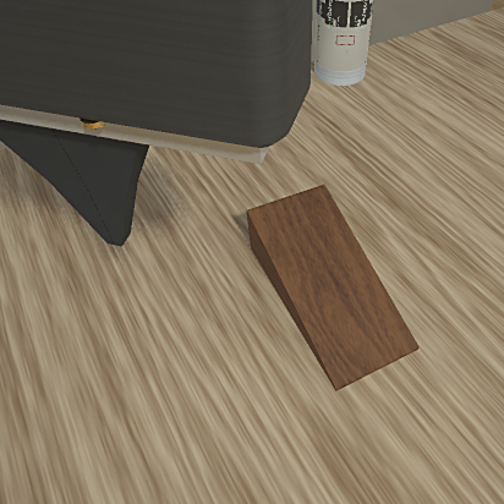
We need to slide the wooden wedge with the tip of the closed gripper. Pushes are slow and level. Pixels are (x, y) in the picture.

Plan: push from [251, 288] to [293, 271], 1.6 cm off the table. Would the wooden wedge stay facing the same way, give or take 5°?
Yes
